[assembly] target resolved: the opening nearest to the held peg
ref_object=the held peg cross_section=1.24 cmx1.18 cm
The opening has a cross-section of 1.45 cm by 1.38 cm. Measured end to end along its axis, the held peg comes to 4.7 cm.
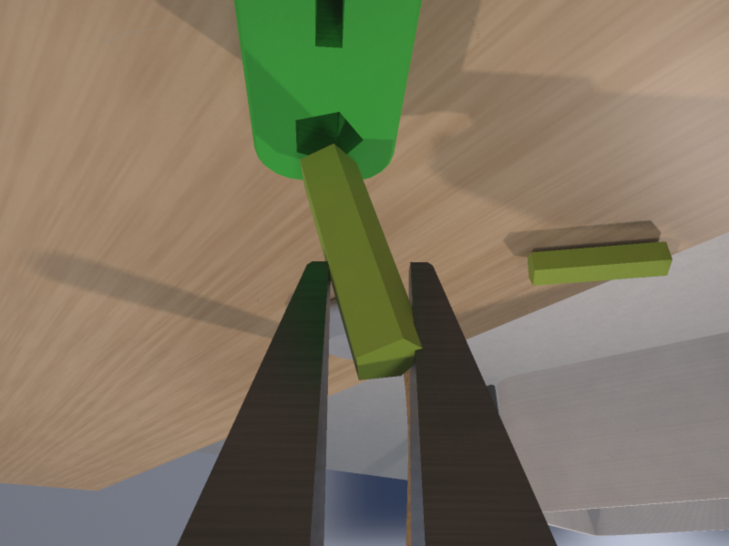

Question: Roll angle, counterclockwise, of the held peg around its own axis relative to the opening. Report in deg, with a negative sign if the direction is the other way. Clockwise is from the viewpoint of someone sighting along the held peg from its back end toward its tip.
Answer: 5

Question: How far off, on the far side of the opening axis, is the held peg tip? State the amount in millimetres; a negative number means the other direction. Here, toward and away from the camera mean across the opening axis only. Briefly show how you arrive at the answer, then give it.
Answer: Tip at x=326, y=168, opening at x=326, y=138
Gap along the axis ≈ 3.3 mm
Pushed straight in, it lands at x=327, y=157
Its miss has a component of 18.7 px away from the camera
Scale that way ≈ 3.39 px/mm
Offset = 18.7 / 3.39 = 5.5 mm
So: 5.5

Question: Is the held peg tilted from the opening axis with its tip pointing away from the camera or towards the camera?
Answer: Away

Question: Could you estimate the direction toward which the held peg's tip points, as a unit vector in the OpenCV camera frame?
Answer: [-0.25, -0.77, 0.59]
